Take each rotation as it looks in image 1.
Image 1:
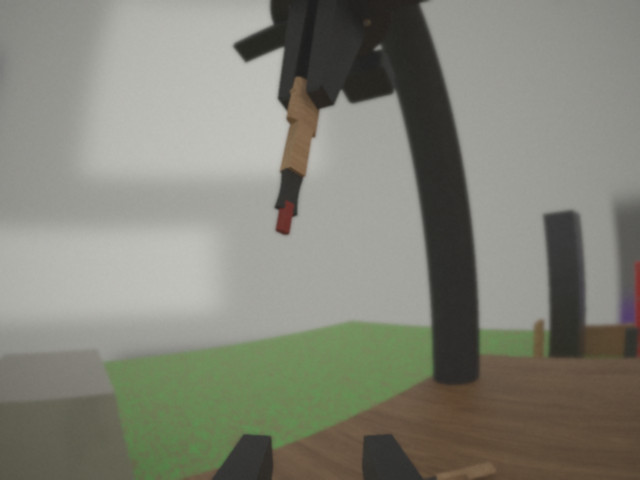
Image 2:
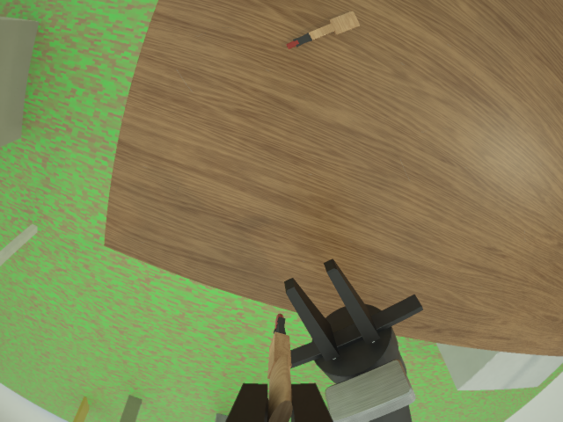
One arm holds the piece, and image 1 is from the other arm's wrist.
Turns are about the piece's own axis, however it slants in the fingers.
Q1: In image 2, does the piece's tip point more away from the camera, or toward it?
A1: away

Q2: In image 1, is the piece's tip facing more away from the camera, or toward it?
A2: toward

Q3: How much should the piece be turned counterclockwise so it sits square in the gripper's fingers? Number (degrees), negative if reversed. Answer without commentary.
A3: -17
